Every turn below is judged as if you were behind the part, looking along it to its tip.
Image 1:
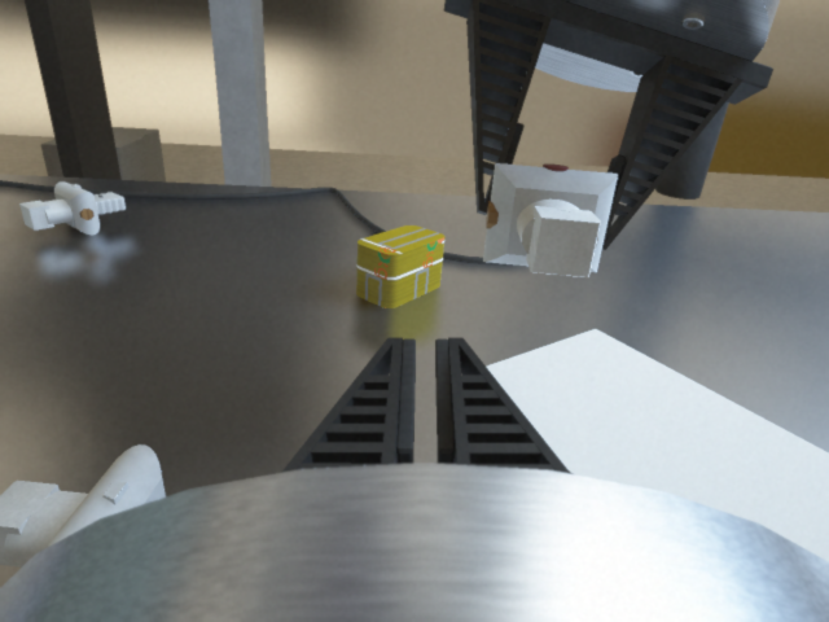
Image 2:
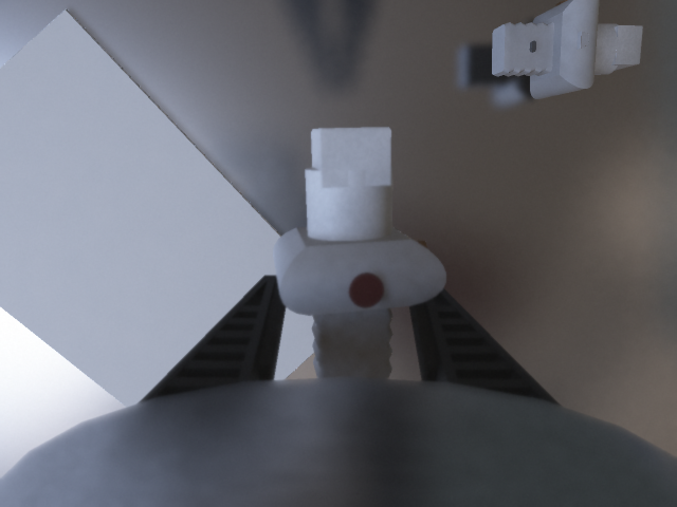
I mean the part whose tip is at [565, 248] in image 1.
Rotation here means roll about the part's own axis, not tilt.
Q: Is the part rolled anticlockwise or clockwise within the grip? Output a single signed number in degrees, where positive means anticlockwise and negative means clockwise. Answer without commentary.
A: -12.0
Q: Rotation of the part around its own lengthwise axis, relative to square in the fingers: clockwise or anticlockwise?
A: clockwise
